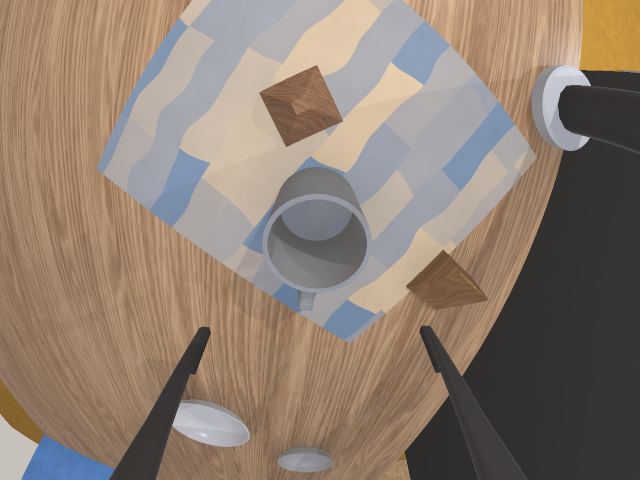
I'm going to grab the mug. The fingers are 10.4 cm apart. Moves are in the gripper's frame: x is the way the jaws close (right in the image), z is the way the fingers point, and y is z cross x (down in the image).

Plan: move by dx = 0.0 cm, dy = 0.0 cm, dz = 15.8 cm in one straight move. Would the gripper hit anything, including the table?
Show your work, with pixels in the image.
Path of the gripper's tip: (315, 332) to (314, 215)
Height above the table: 14.9 cm to -0.9 cm
After 15.0 cm, a finger hits the table at (372, 216).
Answer: Yes.

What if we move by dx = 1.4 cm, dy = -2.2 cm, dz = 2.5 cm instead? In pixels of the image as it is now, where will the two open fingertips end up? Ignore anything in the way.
(240, 266) and (436, 264)

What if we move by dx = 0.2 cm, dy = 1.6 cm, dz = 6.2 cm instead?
(241, 287) and (392, 286)

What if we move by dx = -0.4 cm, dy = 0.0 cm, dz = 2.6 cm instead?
(215, 299) and (399, 298)

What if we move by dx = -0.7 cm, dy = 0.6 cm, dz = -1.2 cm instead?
(193, 354) and (410, 355)
